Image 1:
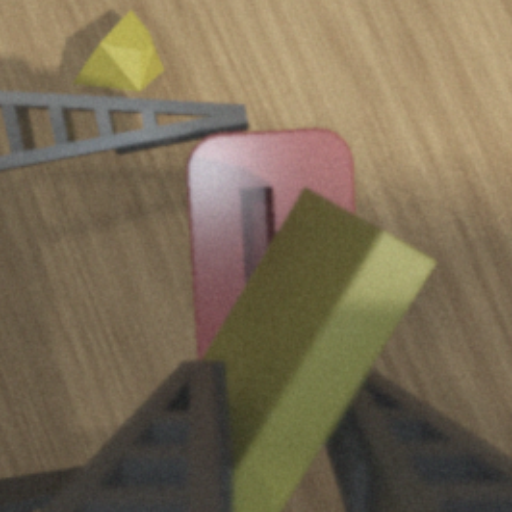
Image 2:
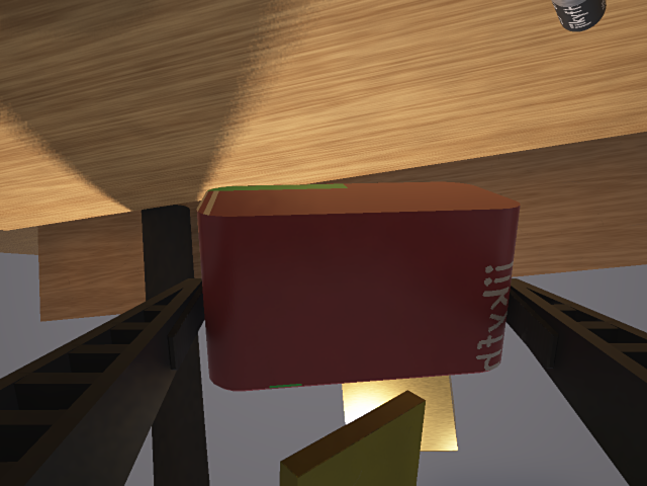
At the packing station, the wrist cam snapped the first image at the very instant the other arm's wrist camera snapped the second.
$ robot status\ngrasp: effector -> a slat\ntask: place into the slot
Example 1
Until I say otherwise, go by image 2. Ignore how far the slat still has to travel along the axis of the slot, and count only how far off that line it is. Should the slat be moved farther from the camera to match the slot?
Yes

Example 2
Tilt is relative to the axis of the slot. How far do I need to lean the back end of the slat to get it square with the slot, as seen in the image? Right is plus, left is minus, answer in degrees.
2.0°

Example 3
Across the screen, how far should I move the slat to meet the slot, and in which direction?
3.2 mm to the left

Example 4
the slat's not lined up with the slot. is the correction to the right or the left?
to the left

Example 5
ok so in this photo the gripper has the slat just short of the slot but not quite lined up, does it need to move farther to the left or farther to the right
farther to the left
